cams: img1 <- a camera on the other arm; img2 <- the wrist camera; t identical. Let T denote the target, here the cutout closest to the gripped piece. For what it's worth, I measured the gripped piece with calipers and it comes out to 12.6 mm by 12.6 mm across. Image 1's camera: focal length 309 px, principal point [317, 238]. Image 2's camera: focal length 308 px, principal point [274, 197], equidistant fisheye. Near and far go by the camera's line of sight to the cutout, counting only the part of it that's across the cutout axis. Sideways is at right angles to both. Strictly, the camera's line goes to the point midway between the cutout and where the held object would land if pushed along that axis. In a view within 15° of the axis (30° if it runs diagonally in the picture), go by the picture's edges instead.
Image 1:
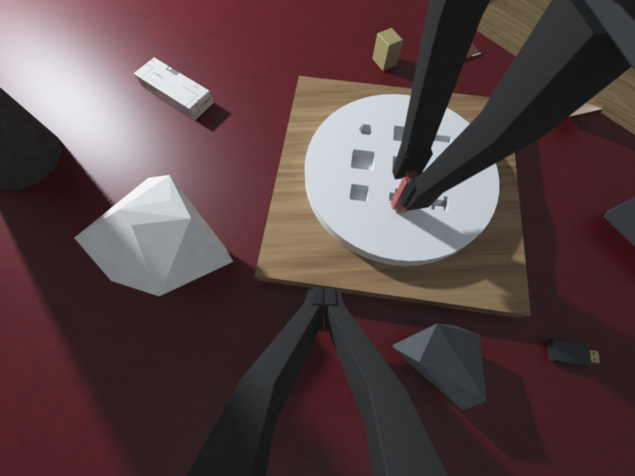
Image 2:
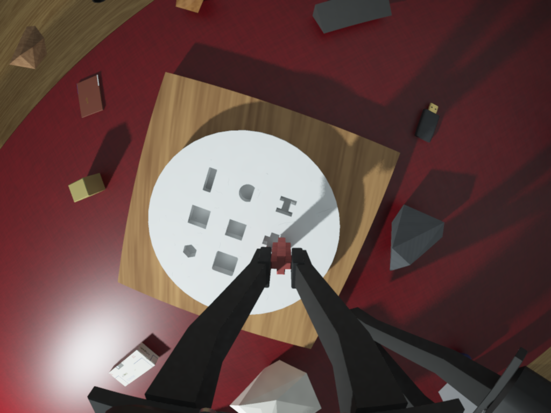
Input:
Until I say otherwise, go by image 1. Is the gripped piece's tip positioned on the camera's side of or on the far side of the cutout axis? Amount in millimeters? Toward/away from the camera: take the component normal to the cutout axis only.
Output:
5.8 mm to the camera's side
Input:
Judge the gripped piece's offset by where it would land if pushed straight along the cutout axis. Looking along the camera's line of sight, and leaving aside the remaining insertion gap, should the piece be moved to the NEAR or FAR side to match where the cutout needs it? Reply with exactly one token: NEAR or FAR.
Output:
FAR
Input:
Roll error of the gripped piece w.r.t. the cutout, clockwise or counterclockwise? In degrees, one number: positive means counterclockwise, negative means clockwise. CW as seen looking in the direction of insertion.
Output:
+18
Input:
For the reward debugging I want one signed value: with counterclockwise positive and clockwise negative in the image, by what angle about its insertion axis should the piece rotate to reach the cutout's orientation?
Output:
-18°
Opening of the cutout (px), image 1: [399, 197]
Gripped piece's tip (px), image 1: [400, 205]
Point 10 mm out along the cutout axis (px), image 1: [403, 190]
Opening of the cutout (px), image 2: [272, 242]
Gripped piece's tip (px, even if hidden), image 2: [281, 245]
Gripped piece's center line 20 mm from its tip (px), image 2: [281, 256]
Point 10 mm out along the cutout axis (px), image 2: [272, 247]
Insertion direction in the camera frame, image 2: [0.03, -0.22, 0.98]
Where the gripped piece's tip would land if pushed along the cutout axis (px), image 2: [281, 244]
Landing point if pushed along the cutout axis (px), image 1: [399, 206]
